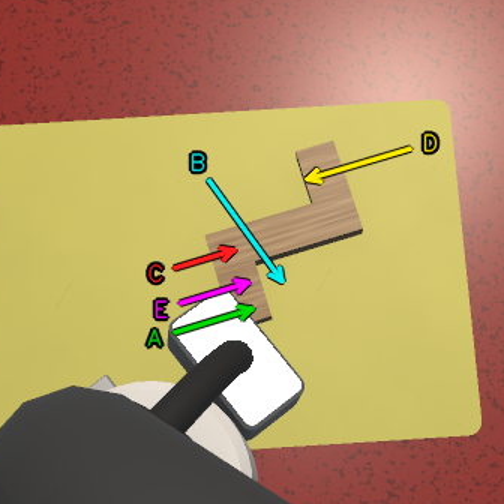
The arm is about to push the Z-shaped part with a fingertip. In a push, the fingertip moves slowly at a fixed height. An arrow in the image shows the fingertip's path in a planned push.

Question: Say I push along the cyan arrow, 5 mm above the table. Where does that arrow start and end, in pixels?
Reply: From (209, 180) to (281, 281)

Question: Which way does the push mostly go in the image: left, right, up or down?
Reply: down

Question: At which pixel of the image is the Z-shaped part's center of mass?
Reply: (284, 234)

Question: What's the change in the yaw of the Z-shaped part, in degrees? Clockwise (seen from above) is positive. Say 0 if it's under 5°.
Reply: -40
